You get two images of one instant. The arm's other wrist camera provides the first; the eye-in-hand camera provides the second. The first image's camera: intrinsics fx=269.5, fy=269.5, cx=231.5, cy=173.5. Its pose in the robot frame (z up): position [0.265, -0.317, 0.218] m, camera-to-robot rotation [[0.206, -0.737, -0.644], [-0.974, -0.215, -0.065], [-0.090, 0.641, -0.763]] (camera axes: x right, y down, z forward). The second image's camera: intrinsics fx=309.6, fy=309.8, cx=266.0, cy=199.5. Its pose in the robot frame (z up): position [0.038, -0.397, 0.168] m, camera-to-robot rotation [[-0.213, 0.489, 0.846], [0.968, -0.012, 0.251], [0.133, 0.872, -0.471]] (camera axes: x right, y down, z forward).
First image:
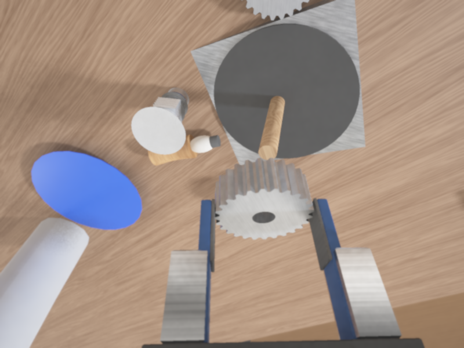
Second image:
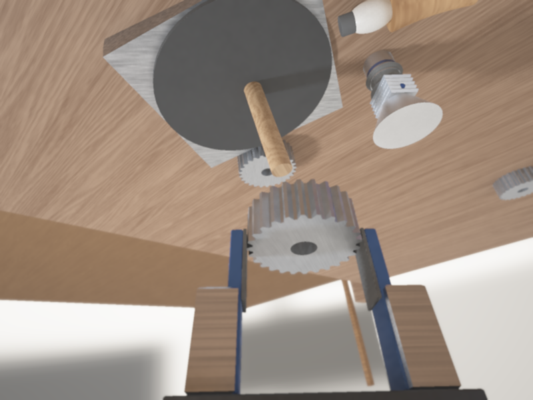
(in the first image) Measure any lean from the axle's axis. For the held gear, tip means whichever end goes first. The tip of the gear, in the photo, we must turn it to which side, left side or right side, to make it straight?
right

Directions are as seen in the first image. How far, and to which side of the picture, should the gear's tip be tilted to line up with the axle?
14.0° to the right

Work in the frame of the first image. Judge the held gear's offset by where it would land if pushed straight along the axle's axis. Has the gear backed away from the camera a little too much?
Yes

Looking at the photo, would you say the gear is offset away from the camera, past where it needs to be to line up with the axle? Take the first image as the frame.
Yes

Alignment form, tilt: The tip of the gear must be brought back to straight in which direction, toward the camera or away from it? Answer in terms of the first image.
The tip must be brought back 7.4° away from the camera.

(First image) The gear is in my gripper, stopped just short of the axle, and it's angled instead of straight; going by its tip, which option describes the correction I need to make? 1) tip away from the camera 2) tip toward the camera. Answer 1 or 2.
1
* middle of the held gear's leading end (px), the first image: [260, 188]
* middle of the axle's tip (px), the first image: [267, 153]
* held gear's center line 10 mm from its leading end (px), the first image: [262, 203]
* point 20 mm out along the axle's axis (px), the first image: [263, 173]
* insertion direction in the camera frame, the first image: [0.21, -0.66, 0.72]
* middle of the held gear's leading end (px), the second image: [300, 214]
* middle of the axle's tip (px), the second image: [282, 170]
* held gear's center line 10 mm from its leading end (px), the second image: [302, 232]
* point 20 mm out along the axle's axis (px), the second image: [293, 201]
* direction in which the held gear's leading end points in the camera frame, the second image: [-0.02, -0.77, 0.63]
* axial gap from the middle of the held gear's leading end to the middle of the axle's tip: 29.4 mm
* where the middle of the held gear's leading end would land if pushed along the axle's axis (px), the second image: [282, 167]
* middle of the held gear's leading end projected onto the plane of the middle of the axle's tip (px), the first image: [266, 156]

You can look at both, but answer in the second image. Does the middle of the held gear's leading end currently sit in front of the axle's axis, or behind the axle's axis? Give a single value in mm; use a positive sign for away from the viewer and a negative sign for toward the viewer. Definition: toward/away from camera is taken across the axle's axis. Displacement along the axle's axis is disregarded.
-2.4

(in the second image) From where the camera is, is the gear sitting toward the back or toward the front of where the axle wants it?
front
